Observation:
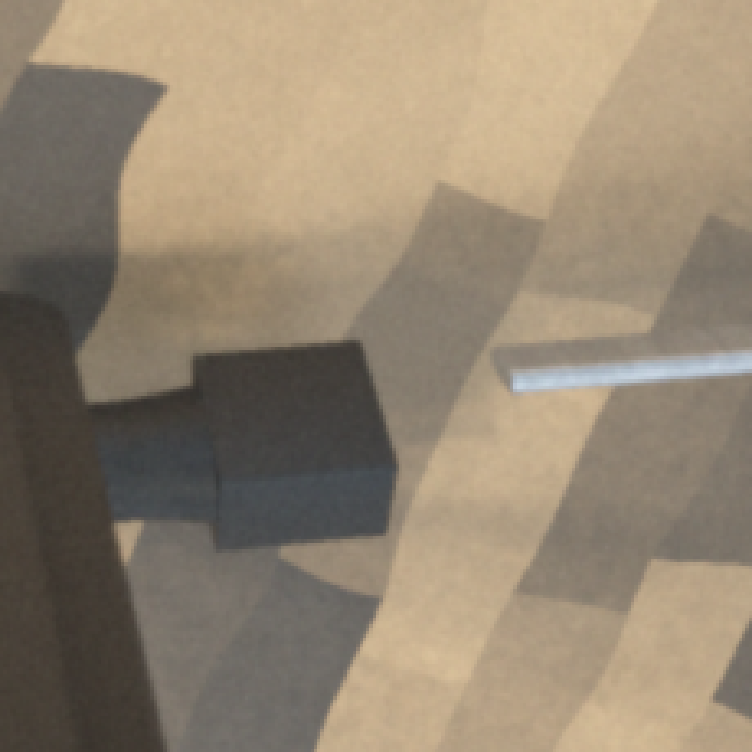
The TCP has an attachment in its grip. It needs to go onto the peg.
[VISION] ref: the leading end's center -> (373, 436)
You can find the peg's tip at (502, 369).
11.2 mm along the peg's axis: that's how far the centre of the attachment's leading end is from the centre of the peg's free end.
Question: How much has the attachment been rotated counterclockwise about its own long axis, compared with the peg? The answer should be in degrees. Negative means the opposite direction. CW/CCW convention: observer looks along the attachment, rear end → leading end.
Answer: -23

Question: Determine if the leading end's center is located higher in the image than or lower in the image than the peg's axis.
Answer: lower

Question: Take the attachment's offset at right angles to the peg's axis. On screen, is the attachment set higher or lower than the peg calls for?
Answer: lower

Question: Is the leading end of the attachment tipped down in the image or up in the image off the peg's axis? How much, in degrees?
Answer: 0 degrees

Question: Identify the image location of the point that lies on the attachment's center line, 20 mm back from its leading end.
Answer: (130, 459)

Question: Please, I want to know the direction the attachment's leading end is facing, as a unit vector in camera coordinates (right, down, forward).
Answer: [1.00, -0.09, 0.03]

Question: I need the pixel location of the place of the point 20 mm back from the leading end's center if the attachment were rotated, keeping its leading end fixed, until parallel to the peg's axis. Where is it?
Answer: (130, 458)

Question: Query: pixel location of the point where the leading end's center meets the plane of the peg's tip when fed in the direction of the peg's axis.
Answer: (509, 424)
